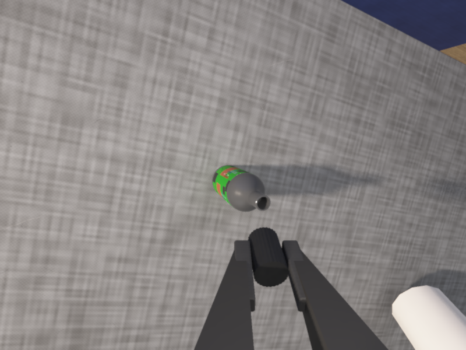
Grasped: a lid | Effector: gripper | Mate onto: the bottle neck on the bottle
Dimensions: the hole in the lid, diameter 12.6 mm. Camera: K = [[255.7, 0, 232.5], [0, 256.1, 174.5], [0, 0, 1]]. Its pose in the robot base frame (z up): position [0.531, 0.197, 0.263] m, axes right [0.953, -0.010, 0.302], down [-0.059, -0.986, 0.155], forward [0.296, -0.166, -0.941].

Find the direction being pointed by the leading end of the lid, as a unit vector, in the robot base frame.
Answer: [0.24, 0.29, -0.93]
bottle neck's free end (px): (263, 203)
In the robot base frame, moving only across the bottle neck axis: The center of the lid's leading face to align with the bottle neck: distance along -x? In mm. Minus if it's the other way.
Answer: -21.8
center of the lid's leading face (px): (262, 239)
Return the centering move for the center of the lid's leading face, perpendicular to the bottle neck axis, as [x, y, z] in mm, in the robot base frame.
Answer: [21.8, 5.3, 0.0]
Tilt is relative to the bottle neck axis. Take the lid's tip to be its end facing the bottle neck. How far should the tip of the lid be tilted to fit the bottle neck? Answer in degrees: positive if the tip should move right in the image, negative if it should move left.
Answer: -14°
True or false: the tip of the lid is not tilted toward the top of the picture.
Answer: False
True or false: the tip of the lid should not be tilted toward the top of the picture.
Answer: True
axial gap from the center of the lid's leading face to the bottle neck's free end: 47.8 mm
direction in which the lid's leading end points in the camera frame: [-0.06, -0.45, 0.89]
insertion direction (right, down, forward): [-0.30, -0.16, 0.94]
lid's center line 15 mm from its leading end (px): (267, 259)
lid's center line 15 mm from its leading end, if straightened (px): (275, 251)
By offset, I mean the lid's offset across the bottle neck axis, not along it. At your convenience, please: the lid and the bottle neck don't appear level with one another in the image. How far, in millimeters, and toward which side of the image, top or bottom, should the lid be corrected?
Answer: Toward the top, 5.5 mm
